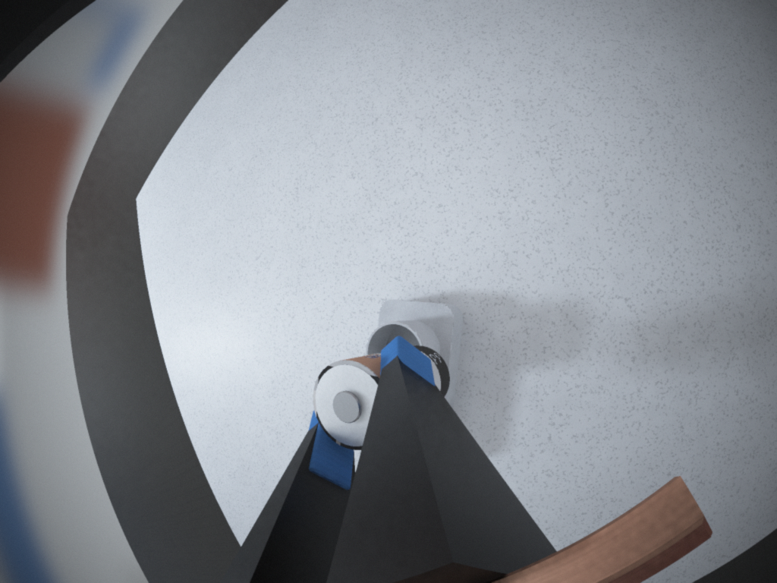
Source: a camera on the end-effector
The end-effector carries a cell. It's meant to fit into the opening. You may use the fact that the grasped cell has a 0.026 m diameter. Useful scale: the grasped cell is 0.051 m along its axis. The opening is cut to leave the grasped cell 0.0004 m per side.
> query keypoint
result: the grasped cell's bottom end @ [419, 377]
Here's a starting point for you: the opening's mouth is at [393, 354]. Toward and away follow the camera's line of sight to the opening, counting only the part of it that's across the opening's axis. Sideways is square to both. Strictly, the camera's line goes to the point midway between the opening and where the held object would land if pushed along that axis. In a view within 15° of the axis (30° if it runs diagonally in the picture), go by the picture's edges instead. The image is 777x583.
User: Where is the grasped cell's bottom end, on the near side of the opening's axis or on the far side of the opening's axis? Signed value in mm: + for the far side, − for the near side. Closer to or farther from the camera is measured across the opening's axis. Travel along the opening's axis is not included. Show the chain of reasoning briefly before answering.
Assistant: Tip at [419, 377], opening at [393, 354]
Gap along the axis ≈ 10.4 mm
Pushed straight in, it lands at [428, 373]
Its miss has a component of 27.5 px to the near side
Scale that way ≈ 2.08 px/mm
Offset = 27.5 / 2.08 = 13.2 mm
Final answer: -13.2
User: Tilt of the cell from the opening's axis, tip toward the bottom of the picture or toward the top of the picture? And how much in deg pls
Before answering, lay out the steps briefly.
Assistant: Tip at [419, 377]
50 mm back along its center line: [348, 406]
If it were straight, that would be at [348, 406]
The difference has a component of 0.0 px toward the bottom of the picture
At about 3.59 px/mm, that's 0.0 / 3.59 = 0.0 mm
Its back end leans asin(0.0 / 50) = 0° that way
Final answer: 0 degrees
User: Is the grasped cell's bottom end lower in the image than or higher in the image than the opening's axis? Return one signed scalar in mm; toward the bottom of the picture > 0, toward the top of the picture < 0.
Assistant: +12.7
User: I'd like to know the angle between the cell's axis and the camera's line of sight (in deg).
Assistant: 25 degrees
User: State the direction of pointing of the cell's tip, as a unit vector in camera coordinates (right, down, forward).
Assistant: [0.46, 0.06, 0.88]
